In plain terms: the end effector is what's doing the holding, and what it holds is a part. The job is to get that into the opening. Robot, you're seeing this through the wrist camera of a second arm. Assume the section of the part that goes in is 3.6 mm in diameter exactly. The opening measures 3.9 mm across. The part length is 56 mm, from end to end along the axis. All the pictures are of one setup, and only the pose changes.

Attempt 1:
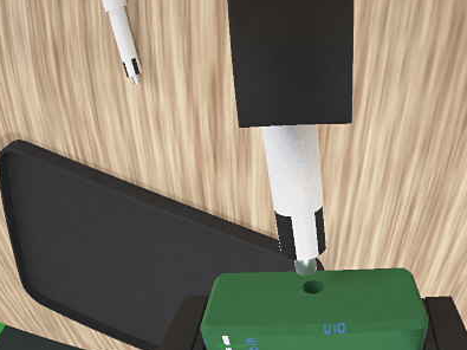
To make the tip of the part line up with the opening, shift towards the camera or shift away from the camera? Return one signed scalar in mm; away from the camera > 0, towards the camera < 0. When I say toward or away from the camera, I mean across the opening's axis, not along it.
+0.5
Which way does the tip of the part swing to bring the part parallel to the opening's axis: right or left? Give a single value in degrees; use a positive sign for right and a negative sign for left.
-3.1
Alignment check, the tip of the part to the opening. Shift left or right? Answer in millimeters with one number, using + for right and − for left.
+1.1
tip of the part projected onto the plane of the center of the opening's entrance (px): [307, 289]

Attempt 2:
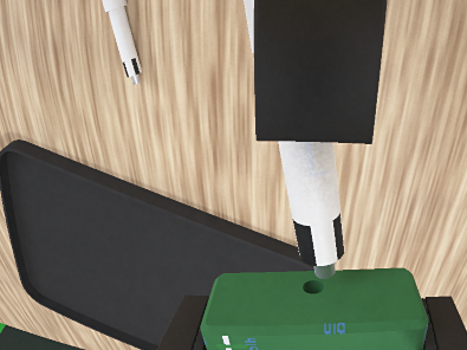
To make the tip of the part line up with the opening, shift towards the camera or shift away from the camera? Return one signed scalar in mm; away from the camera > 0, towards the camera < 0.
-0.3
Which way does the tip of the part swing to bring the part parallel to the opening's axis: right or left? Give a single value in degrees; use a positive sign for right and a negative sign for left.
-5.6
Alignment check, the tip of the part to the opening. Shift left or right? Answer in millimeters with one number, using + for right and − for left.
-2.2
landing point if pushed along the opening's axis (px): [325, 285]

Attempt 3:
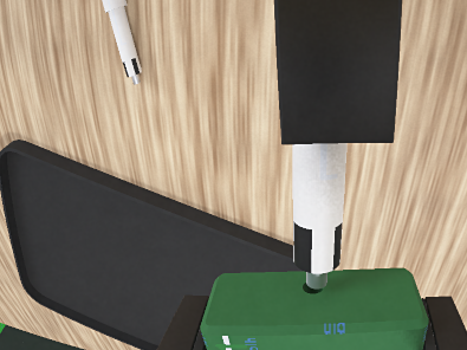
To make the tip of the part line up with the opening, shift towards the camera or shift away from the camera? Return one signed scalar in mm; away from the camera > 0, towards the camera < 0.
+1.8
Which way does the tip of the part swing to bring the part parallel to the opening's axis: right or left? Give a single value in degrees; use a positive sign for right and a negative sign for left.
+2.6
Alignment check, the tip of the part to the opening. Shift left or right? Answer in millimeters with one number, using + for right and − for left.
-0.6
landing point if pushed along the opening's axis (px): [317, 293]

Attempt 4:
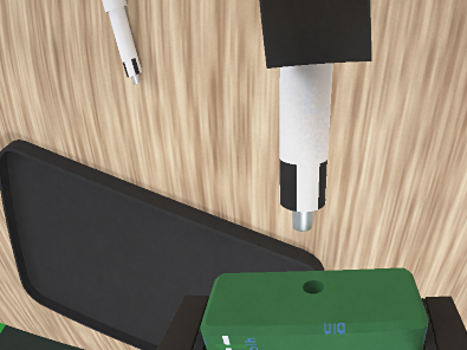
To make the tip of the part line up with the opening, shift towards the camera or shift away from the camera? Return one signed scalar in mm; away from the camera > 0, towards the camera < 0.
-3.6
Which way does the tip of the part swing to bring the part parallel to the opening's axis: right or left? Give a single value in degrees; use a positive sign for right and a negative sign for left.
+3.3
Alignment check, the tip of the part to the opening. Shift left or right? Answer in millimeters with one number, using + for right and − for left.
+1.4
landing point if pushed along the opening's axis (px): [305, 275]

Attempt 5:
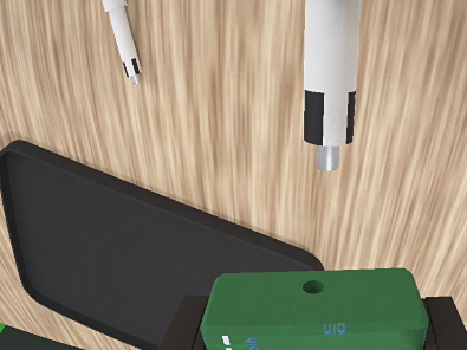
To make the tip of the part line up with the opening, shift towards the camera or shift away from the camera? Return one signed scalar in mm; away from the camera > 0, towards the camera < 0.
-3.2
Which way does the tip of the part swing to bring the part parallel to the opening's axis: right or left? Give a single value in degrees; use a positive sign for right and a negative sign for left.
+2.3
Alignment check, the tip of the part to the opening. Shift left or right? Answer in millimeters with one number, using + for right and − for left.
-2.9
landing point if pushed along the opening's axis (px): [328, 275]

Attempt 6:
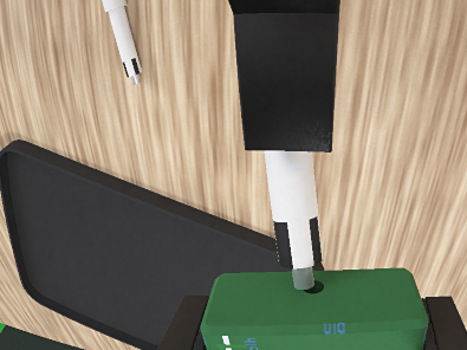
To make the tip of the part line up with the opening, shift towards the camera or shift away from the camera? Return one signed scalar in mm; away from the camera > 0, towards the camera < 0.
+0.4
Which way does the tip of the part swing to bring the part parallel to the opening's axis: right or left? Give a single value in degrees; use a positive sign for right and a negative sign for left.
-3.7
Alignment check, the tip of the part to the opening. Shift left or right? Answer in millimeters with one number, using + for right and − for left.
+1.6
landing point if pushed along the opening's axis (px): [304, 288]

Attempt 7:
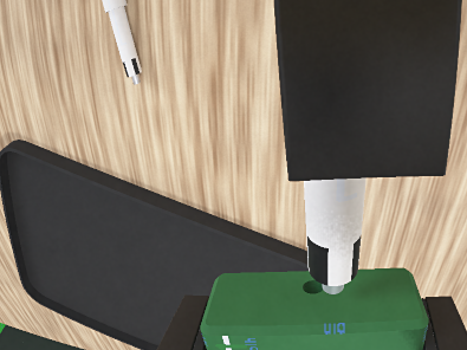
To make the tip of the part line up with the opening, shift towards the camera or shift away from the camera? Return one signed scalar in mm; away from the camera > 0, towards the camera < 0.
+5.1
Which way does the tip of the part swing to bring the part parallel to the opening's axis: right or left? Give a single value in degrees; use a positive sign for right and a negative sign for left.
+0.5
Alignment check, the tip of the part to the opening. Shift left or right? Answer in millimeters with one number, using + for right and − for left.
-3.3
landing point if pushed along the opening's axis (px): [333, 305]

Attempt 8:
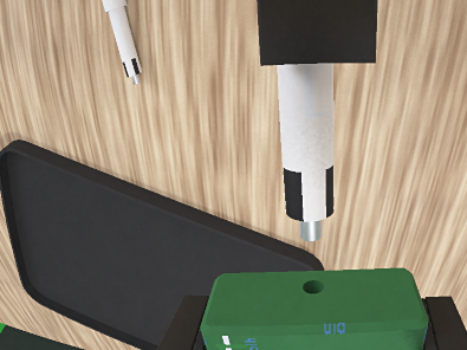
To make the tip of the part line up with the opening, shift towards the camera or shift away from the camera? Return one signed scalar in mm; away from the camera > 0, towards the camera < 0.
0.0
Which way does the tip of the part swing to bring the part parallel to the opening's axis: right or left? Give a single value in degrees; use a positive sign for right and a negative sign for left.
0.0
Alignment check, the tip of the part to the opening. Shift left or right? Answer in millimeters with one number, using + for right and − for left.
0.0
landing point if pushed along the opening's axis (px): [313, 286]
